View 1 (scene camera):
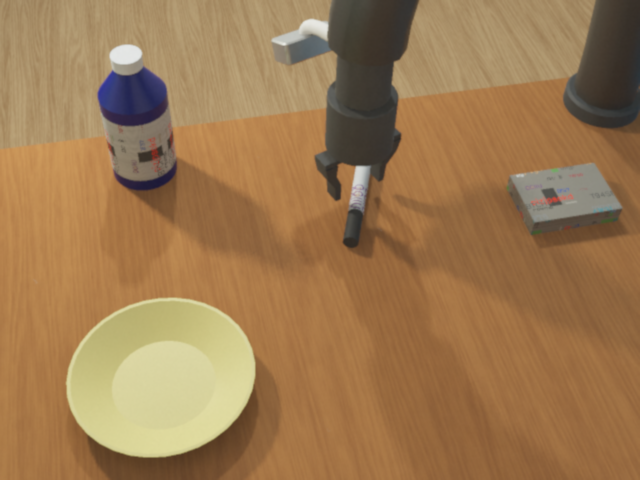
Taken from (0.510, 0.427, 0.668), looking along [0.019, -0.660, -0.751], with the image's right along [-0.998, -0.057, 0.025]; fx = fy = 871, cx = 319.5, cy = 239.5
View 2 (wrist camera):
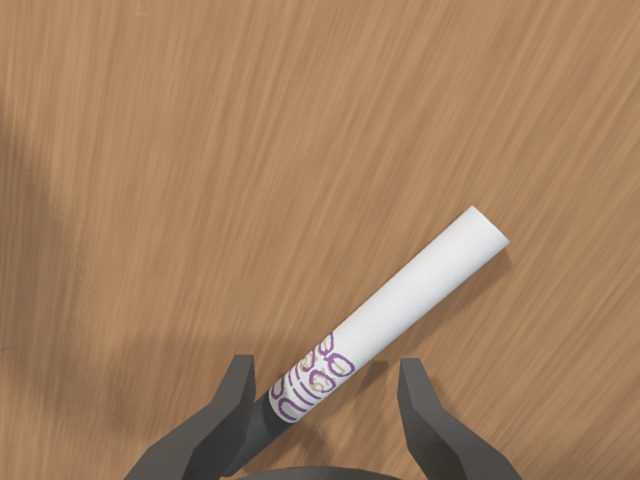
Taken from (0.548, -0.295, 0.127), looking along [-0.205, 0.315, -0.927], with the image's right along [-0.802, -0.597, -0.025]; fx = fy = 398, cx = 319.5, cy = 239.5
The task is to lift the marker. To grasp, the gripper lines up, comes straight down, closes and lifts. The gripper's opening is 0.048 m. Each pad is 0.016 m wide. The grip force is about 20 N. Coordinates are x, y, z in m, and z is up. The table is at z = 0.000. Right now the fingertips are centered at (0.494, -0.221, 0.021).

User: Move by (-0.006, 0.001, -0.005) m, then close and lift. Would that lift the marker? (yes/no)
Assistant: no
